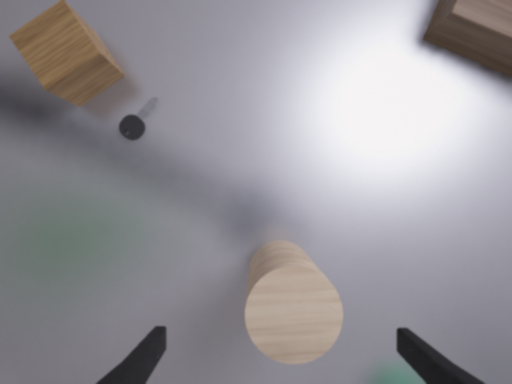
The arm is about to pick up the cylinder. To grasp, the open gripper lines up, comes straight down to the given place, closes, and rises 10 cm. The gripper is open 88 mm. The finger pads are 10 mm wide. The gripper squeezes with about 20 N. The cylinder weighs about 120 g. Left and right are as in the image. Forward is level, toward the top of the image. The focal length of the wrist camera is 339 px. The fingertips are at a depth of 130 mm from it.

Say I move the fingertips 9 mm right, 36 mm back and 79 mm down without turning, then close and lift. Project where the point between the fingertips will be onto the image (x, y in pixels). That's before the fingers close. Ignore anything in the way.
[286, 344]

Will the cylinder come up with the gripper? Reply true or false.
false
